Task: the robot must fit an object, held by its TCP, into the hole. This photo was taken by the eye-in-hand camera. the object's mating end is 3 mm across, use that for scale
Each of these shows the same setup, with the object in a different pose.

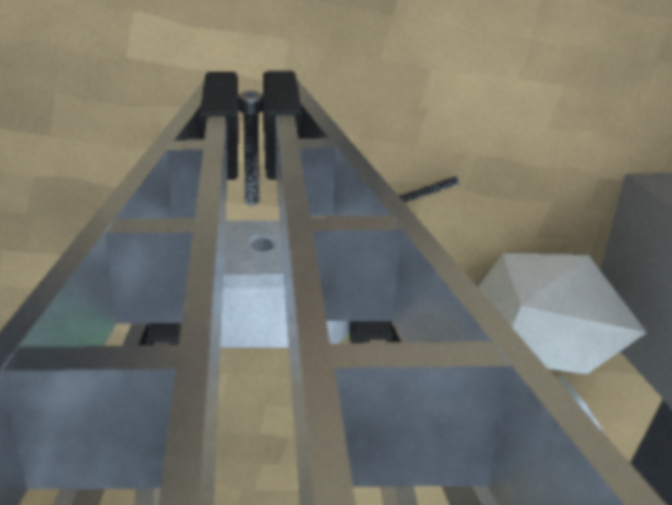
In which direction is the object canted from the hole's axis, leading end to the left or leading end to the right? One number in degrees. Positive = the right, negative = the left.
0

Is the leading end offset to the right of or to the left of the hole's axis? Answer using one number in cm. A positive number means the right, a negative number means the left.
-0.2

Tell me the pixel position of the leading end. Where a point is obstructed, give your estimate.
(252,201)

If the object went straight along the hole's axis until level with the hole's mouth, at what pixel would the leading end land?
(252,245)

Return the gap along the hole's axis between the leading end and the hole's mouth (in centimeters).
1.0

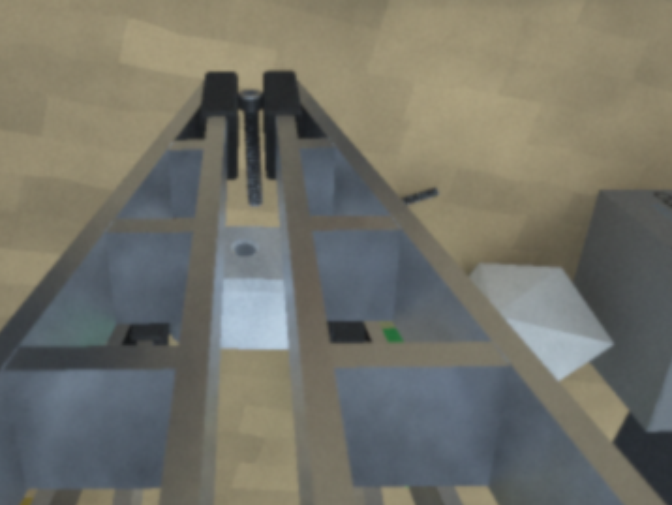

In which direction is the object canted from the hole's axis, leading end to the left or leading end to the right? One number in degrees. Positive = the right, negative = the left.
4

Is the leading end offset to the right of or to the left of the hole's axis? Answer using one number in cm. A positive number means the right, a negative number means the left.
0.2

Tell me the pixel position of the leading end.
(255,203)

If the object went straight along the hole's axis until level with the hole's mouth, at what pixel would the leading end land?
(253,265)

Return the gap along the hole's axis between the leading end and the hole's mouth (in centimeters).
1.5

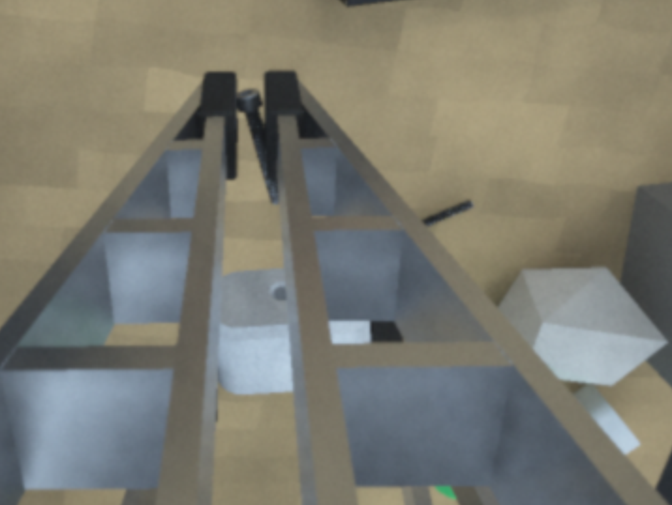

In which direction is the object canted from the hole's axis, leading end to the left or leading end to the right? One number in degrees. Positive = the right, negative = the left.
10

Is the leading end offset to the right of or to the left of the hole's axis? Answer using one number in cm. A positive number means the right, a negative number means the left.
0.1

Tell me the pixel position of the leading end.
(278,200)

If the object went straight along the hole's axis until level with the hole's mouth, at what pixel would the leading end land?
(286,305)

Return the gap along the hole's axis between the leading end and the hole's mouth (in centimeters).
2.5

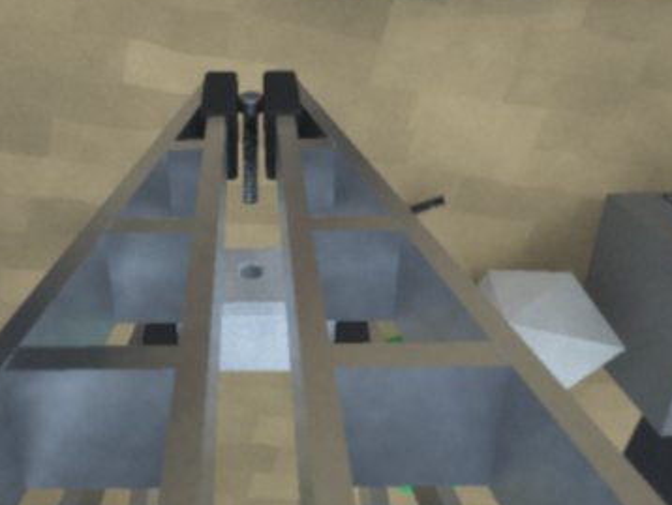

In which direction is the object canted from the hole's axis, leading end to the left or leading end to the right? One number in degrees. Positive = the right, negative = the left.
-1

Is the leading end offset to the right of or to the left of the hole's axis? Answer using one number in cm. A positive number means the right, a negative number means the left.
0.0

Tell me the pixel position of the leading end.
(250,201)

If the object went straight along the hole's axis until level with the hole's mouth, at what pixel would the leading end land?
(251,279)

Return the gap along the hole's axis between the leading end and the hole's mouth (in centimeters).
1.9

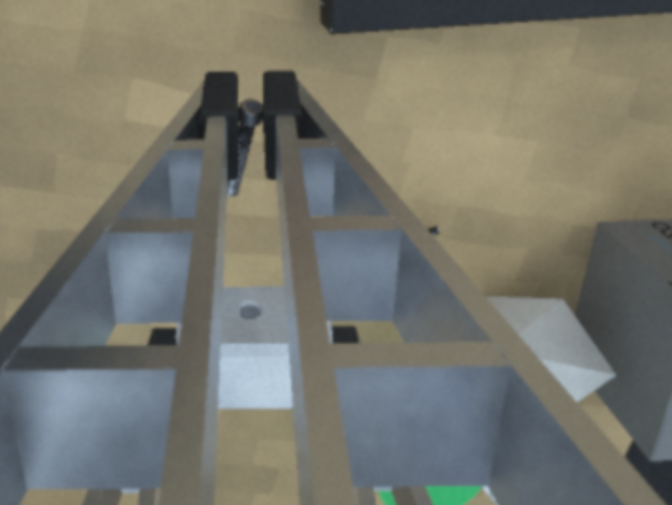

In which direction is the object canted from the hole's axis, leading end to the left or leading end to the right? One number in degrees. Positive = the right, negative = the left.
-11

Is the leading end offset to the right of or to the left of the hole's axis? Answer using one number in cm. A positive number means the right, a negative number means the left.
-0.3

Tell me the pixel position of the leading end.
(231,191)

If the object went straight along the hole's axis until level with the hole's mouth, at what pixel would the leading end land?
(234,309)

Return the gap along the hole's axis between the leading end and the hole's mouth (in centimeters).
3.0

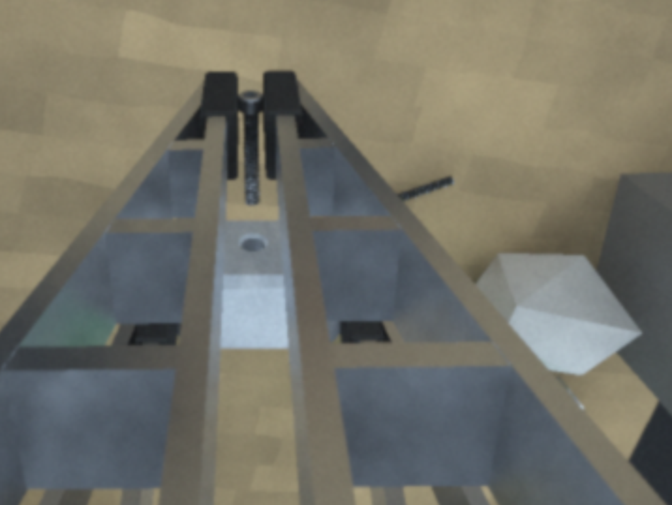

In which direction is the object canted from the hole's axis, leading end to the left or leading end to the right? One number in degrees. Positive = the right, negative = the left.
0

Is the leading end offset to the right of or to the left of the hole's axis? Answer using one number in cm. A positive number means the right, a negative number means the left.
0.0

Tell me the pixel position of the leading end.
(252,201)

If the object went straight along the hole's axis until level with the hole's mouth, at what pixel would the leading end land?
(252,242)

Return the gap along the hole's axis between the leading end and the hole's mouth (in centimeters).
0.9
